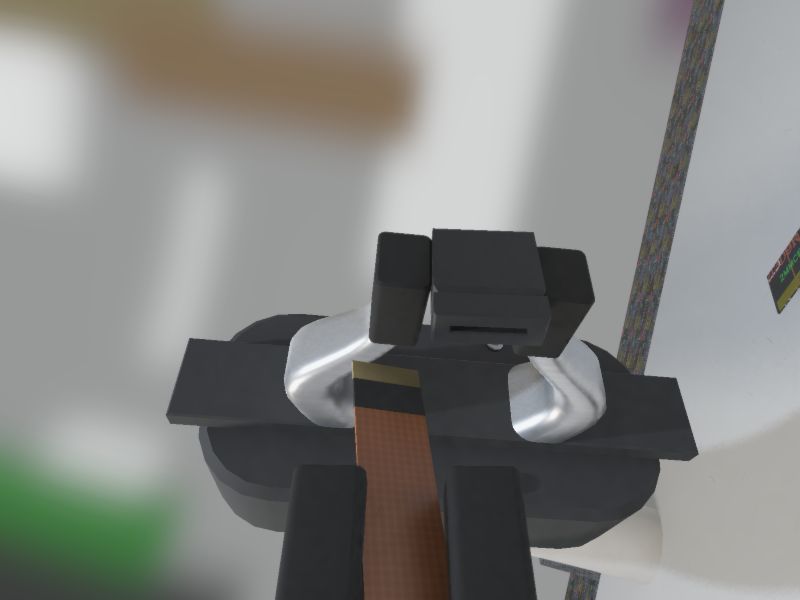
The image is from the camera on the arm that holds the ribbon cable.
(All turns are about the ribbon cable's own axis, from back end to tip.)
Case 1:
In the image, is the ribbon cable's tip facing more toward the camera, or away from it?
away
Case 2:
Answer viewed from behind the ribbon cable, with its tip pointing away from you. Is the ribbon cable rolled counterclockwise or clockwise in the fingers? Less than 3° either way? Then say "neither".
clockwise
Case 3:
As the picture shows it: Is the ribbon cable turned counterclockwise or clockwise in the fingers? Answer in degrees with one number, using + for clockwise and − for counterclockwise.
+20
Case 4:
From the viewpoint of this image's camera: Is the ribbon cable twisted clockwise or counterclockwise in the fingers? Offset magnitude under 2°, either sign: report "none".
clockwise
